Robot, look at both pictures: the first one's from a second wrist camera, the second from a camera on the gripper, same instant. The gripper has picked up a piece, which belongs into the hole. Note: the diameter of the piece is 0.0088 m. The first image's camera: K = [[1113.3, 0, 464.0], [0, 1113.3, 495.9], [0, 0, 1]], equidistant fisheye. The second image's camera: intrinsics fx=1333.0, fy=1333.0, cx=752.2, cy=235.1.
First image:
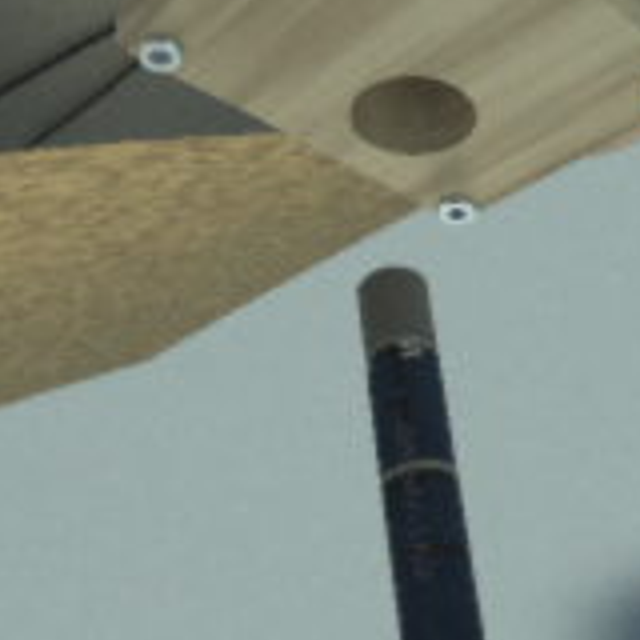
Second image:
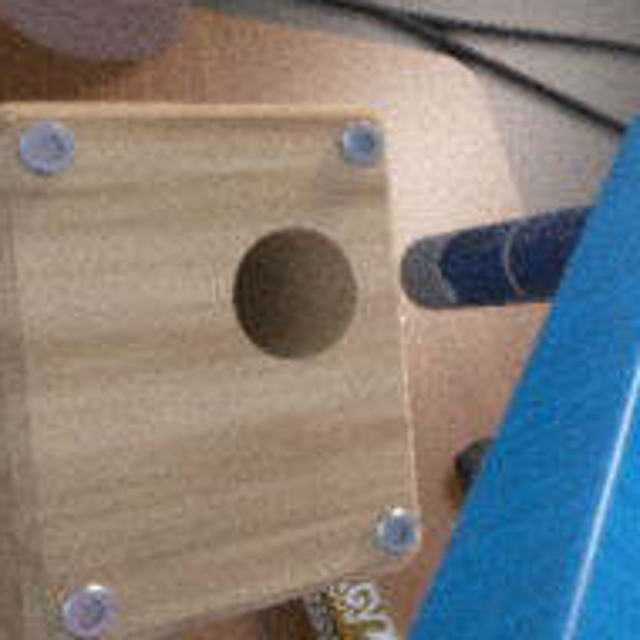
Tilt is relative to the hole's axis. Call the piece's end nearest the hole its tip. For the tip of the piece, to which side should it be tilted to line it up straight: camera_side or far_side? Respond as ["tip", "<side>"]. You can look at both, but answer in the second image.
["tip", "camera_side"]
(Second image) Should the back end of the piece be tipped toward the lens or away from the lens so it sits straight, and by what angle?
Away from the lens, 10°
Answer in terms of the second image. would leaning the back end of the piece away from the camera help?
yes
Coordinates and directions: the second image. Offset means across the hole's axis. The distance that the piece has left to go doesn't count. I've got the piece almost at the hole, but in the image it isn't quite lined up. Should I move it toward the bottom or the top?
bottom
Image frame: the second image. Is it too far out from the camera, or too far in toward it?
Too far out from the camera, 5 mm.
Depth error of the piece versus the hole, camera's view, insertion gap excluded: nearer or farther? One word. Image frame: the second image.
farther
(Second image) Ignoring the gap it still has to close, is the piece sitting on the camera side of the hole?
No
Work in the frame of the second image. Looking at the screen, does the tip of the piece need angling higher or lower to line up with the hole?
Higher
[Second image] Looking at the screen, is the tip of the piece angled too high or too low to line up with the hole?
Too low
